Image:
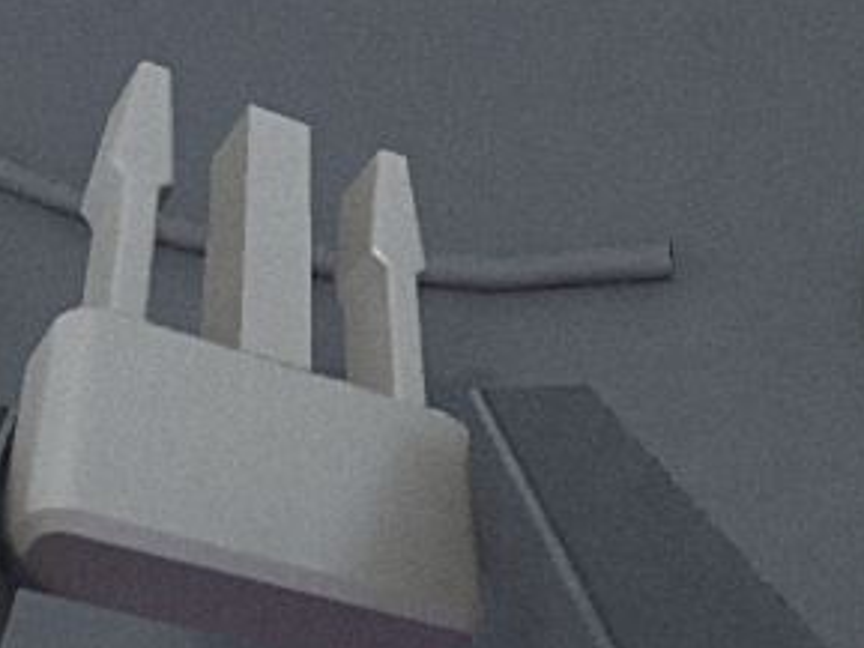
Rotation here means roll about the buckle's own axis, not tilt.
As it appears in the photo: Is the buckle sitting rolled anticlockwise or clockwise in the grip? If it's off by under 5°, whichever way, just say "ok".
clockwise
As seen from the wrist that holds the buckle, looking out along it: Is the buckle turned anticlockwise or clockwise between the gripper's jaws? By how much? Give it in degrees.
clockwise, 27.2°
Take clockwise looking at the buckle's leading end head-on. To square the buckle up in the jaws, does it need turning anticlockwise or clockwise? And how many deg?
clockwise, 27.2°
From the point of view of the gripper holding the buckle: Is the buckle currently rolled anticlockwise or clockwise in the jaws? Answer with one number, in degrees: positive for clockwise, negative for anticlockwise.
27.2
